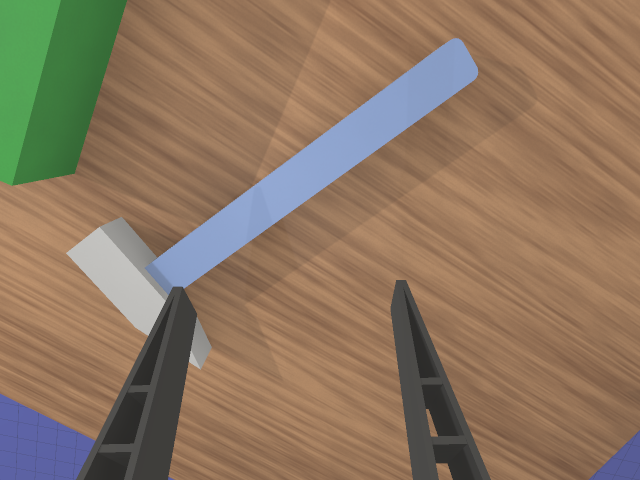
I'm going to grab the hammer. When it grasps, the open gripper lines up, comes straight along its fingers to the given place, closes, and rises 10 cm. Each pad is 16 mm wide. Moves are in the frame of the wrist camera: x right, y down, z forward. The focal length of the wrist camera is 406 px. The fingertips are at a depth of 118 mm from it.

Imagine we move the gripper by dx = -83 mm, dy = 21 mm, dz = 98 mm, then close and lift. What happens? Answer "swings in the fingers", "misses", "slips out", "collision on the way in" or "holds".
holds
